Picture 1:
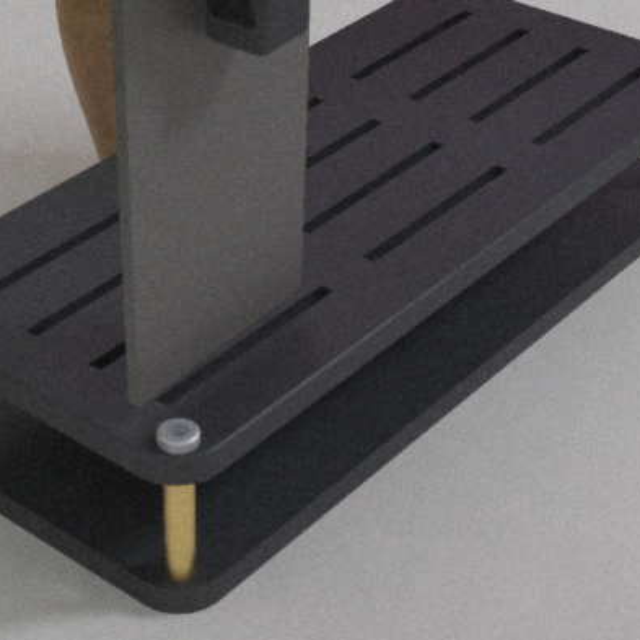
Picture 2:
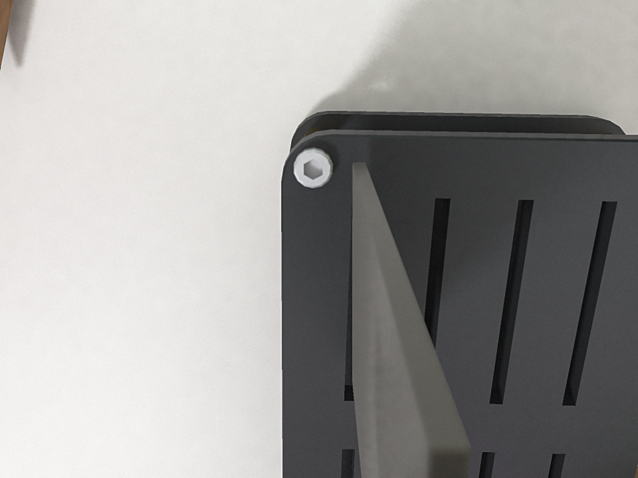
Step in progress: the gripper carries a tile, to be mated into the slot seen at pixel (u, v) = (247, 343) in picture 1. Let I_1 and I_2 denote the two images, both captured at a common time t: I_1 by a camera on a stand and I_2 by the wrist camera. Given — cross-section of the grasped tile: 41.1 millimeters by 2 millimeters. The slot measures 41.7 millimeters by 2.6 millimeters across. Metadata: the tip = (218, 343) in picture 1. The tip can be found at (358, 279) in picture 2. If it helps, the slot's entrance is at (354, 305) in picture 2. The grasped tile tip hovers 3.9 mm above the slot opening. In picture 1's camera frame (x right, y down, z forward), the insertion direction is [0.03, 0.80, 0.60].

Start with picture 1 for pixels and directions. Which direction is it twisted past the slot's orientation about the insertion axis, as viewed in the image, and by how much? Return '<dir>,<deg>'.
counterclockwise,2.2

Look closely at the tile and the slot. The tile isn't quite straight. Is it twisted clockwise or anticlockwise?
anticlockwise

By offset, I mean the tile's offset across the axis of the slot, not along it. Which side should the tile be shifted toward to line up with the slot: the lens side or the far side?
the far side

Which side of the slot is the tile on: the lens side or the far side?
the lens side

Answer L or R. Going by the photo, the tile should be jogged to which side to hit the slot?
R

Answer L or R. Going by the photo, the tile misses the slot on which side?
L
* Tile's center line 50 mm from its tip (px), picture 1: (217, 50)
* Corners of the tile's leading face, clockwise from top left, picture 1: (128, 403), (291, 283), (301, 287), (138, 408)
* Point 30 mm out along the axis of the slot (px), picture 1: (250, 180)
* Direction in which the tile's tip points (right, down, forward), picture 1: [0.03, 0.80, 0.60]
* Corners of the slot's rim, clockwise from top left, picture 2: (352, 196), (367, 196), (357, 401), (344, 400)
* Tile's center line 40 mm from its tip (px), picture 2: (382, 431)
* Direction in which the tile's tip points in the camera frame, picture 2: [0.01, -0.33, 0.94]
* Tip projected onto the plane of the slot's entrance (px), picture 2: (356, 270)
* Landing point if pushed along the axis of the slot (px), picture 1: (218, 362)
